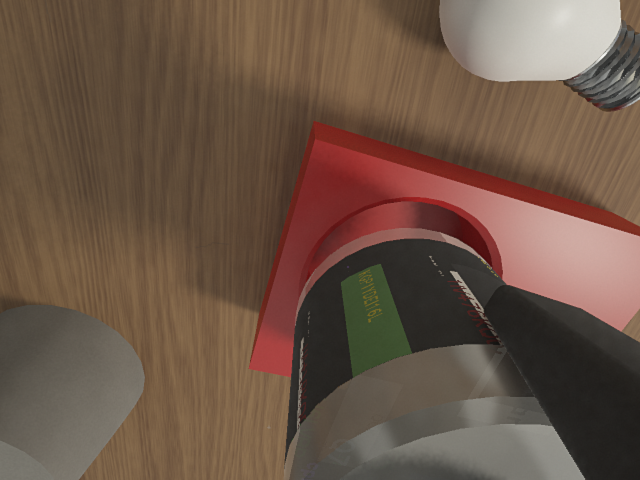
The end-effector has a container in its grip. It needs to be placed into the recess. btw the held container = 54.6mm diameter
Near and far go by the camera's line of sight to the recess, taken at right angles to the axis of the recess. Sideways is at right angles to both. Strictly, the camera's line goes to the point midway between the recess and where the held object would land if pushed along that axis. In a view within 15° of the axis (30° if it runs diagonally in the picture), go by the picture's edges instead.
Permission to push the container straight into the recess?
Not yet. Swing the container's rear end 2° further from the camera, pivoting on its leading end. Shift the container 3 mm to the right. Then guide it straight in.
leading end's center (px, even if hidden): (396, 317)
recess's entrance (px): (400, 293)
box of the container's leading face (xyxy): [304, 233, 489, 387]
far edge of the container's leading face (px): (420, 383)
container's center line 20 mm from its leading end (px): (413, 370)
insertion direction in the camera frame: [-0.03, -0.44, 0.90]
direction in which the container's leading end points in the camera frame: [-0.01, -0.40, 0.91]
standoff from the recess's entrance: 10 mm
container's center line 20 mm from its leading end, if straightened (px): (414, 373)
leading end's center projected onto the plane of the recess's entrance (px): (389, 296)
